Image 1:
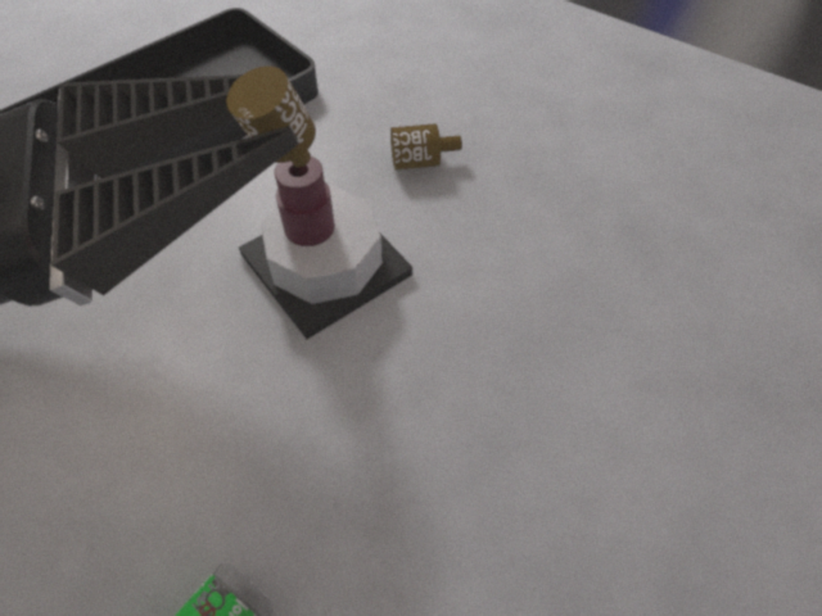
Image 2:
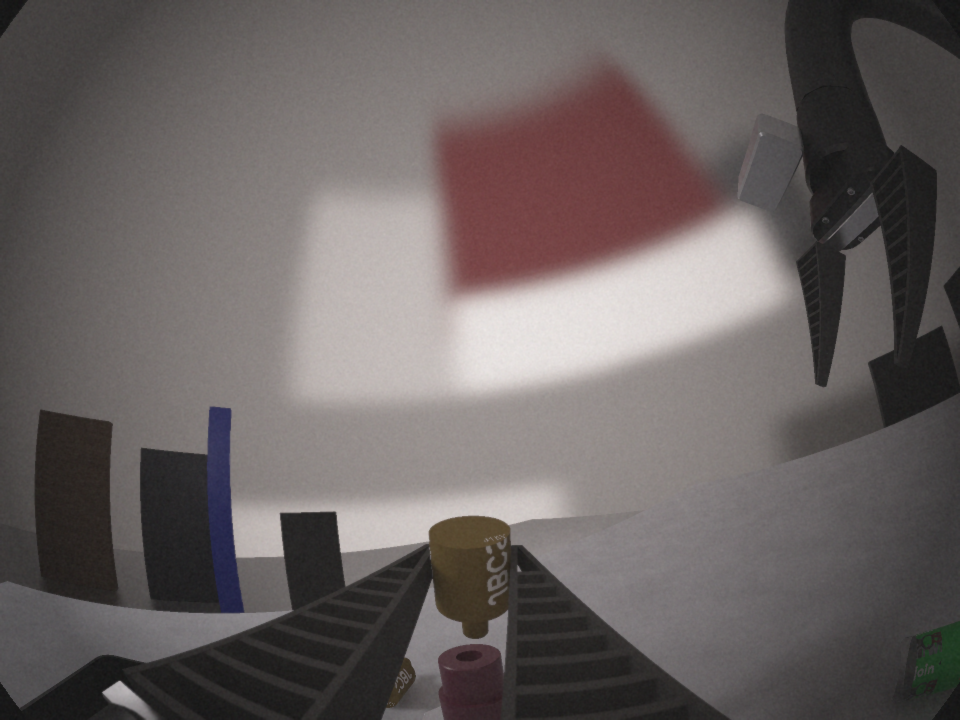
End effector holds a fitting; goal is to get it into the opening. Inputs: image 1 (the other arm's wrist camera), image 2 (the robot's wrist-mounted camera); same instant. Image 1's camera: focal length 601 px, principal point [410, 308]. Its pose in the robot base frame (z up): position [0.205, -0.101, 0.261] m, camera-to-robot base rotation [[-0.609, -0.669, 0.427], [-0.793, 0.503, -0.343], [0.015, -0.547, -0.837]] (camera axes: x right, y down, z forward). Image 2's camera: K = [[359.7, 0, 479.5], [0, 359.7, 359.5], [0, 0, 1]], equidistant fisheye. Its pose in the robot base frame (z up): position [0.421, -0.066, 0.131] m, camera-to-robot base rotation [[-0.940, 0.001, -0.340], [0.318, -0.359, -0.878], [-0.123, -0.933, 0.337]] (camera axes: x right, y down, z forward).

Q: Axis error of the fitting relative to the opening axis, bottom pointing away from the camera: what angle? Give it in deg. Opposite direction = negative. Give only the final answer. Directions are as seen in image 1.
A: 6
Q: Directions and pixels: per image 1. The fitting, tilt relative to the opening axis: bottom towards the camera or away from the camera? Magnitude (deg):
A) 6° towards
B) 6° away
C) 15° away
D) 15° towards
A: B
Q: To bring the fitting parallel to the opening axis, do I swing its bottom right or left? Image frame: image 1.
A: left
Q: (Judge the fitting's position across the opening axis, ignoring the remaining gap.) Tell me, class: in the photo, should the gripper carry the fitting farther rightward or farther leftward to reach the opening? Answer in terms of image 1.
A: It should carry it farther leftward.
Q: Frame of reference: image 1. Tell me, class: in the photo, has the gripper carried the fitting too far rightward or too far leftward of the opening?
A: It has carried it too far rightward.
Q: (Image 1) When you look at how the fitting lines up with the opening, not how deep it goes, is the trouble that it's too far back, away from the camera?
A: No
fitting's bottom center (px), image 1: [301, 158]
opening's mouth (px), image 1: [298, 170]
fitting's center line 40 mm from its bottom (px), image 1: [258, 94]
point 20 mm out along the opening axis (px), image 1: [291, 135]
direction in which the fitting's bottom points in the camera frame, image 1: [0.24, 0.38, 0.89]
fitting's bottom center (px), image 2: [475, 631]
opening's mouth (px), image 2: [469, 655]
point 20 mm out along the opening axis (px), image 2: [461, 606]
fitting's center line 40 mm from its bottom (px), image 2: [469, 534]
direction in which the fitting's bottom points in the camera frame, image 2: [0.04, 1.00, -0.05]
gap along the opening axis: 9.0 mm
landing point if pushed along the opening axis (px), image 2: [478, 652]
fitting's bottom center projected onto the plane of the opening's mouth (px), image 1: [304, 174]
